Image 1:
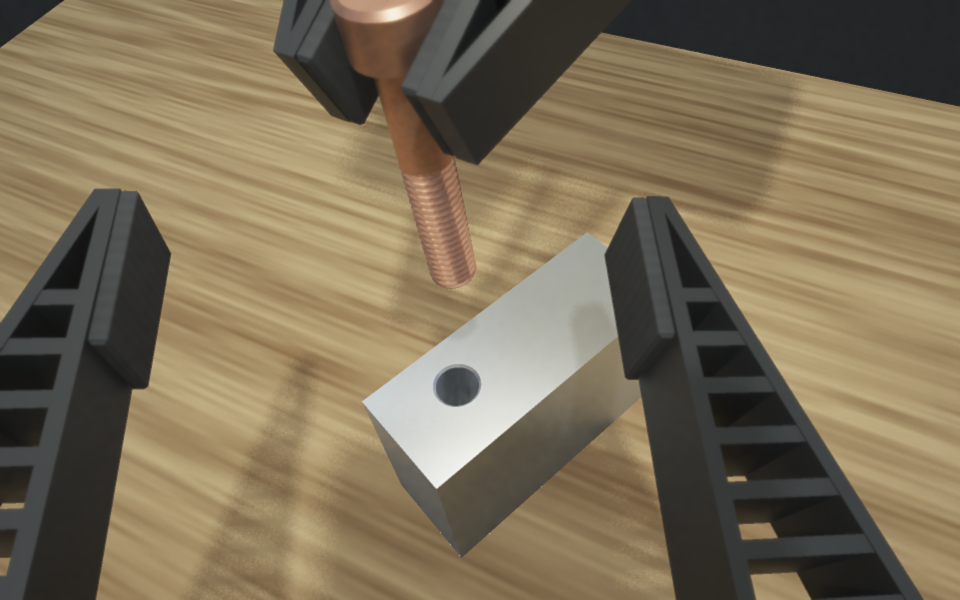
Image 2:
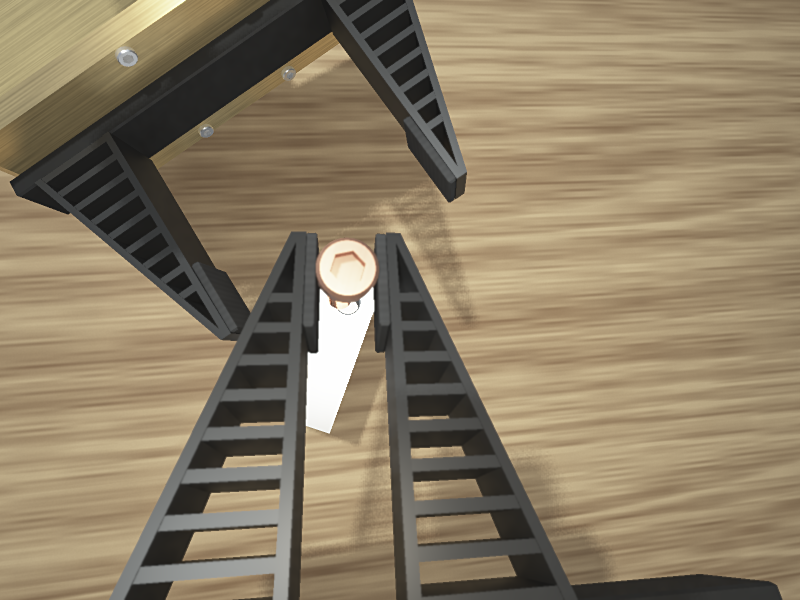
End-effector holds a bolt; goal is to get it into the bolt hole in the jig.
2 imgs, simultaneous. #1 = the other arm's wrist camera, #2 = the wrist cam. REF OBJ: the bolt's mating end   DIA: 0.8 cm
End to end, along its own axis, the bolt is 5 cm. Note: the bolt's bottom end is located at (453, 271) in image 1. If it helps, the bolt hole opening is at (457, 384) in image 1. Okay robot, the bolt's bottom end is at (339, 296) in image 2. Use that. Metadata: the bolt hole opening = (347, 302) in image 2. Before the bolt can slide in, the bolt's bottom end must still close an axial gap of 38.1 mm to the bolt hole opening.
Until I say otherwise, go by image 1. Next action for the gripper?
Swing the bolt's upper end 2° to the right, pivoting on its tip. Shift the bolt 3.5 mm to the left. Then slide it straight in.
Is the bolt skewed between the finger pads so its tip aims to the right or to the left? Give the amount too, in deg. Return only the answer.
Right, 3°
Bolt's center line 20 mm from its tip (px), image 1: (432, 183)
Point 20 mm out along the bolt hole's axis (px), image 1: (445, 333)
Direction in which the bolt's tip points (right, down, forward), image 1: [0.12, 0.59, 0.79]
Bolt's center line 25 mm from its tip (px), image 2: (342, 285)
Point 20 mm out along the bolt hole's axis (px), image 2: (348, 296)
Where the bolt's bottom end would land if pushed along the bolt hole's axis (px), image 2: (341, 307)
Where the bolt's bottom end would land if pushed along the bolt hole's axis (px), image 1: (473, 381)
